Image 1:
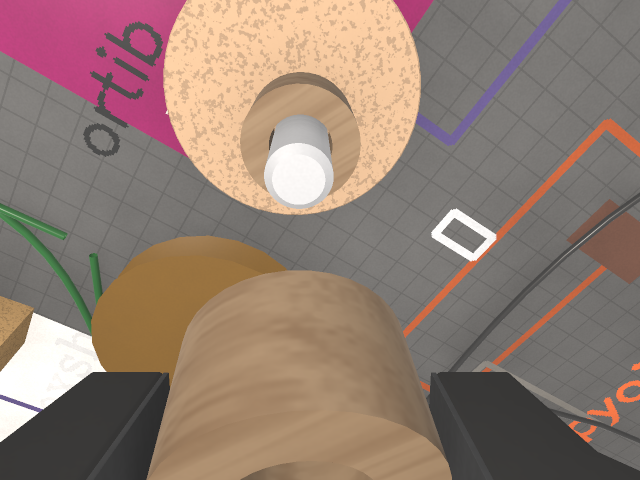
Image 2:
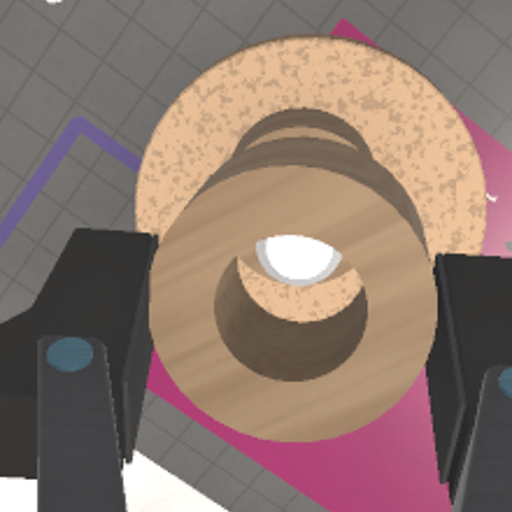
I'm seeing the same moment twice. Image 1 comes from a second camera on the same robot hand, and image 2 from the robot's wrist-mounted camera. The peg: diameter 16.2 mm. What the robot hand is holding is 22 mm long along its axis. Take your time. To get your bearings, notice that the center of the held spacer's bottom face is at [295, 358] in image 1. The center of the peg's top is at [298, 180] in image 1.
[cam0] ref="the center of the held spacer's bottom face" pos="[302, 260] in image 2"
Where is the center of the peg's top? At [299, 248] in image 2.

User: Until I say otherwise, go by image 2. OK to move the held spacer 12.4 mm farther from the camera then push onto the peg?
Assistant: No. Tilt the held spacer's tail end 3.2° right and 3.2° farther from the camera, pivoting on its leading end. Then make that move, and slide it straight on.
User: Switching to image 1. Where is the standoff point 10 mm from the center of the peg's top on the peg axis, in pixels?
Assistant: [297, 197]
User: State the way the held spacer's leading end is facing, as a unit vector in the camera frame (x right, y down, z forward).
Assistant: [-0.08, -0.53, 0.84]
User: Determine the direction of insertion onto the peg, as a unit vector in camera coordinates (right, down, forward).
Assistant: [-0.02, -0.48, 0.87]
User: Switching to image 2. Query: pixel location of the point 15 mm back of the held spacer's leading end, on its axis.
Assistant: [294, 292]
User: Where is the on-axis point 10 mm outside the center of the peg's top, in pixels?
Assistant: [298, 266]
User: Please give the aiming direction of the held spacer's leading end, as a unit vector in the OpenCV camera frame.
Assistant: [0.08, -0.31, 0.95]
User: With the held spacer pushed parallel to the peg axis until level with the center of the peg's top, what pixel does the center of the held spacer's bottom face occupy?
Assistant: [304, 181]
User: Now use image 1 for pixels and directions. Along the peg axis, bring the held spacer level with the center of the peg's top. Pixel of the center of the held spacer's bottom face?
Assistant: [300, 228]
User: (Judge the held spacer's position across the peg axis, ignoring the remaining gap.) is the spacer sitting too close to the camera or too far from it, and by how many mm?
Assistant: too far from the camera, 12.4 mm
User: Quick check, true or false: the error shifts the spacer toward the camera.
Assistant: False
